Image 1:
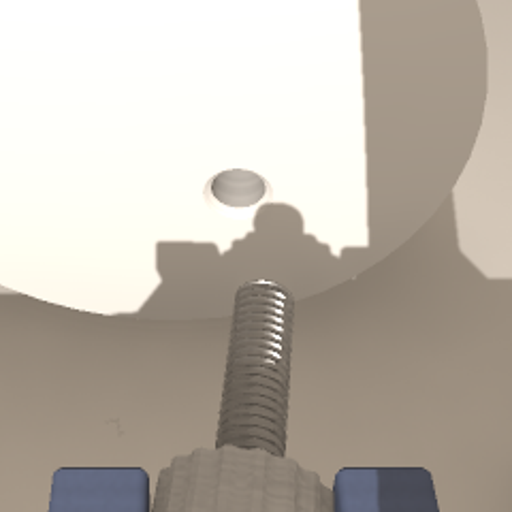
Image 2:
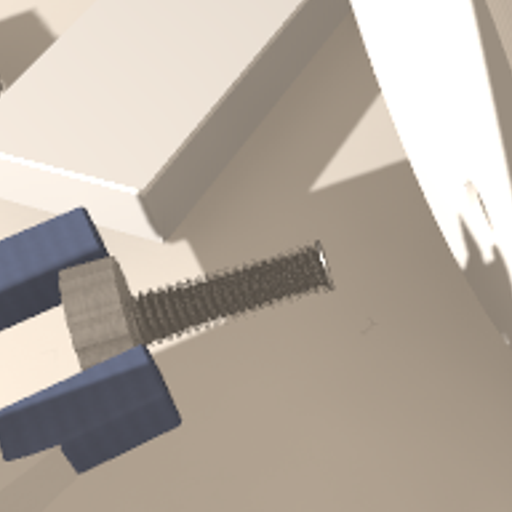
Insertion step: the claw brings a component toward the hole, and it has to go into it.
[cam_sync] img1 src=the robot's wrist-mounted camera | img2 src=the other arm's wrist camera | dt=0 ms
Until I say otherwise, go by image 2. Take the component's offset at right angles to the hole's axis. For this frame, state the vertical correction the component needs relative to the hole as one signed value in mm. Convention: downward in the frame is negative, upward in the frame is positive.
-1.2 mm
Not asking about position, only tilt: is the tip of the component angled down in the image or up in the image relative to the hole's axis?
Down
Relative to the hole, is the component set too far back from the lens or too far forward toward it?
Too far forward toward the lens, 7.0 mm.
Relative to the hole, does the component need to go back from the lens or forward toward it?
Back from the lens, 7.0 mm.
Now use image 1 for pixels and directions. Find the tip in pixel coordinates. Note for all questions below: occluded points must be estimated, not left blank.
(264, 298)
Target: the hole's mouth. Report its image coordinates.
(238, 194)
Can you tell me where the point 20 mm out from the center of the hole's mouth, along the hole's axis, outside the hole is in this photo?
(235, 298)
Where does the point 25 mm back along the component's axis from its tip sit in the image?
(247, 482)
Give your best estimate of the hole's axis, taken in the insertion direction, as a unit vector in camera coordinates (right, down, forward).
[0.07, -0.58, 0.81]
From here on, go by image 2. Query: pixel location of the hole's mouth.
(480, 213)
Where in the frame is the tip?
(327, 264)
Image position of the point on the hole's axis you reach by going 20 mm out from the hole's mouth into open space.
(355, 262)
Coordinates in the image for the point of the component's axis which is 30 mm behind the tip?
(108, 330)
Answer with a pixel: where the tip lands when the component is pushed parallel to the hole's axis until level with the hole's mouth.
(485, 203)
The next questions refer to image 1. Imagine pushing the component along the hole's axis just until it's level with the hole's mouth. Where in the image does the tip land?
(264, 168)
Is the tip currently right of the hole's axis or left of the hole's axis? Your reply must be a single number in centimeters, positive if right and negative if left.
0.40
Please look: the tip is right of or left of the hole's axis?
Right
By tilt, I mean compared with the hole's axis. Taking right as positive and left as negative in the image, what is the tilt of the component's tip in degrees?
5°
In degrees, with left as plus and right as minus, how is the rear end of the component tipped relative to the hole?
+5°
